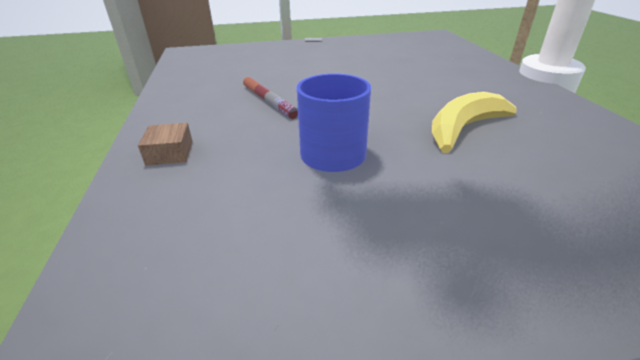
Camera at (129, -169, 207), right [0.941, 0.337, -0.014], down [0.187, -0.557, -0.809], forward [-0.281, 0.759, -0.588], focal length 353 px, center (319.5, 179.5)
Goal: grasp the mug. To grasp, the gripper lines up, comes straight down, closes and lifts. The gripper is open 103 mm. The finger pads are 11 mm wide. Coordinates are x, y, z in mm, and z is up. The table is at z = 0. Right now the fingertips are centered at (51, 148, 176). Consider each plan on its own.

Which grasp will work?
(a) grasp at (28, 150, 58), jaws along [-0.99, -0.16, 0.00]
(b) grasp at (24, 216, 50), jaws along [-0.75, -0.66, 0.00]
(a)

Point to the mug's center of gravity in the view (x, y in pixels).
(335, 124)

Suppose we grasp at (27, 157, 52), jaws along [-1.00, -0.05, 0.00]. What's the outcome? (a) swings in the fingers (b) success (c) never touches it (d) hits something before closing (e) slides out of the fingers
b

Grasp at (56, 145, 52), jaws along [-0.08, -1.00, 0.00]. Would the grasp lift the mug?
No

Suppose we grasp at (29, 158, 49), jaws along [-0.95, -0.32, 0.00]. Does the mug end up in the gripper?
Yes

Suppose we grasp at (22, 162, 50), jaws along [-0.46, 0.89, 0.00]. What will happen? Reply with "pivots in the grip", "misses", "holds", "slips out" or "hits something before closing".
holds

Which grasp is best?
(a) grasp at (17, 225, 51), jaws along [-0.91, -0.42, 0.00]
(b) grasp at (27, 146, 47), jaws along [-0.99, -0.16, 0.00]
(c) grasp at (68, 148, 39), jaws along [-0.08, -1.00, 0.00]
(b)

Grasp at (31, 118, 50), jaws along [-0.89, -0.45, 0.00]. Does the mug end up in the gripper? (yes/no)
no
